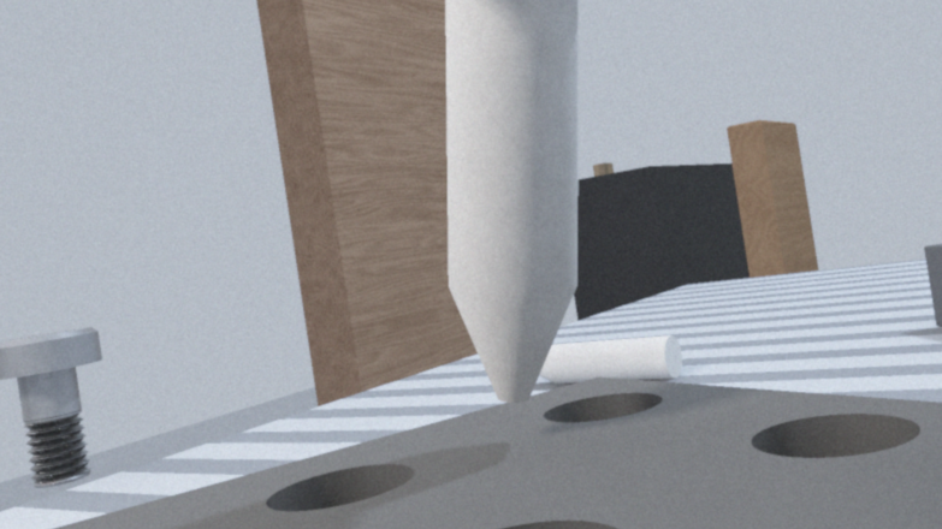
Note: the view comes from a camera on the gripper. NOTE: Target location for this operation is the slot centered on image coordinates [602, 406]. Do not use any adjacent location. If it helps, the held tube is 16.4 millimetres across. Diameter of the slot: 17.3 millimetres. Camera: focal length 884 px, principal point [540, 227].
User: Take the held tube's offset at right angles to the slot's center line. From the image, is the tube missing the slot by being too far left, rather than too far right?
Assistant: Yes
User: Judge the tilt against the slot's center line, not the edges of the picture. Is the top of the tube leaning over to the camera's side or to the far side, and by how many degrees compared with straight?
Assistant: To the camera's side, 5.5 degrees.
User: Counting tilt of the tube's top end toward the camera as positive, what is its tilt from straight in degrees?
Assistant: 5.5°
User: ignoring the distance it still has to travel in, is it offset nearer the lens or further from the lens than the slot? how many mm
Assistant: nearer the lens, 13 mm
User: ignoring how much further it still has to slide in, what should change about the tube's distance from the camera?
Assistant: make it farther
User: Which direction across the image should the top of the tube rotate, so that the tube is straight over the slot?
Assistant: Left
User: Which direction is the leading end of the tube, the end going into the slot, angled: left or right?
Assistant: left
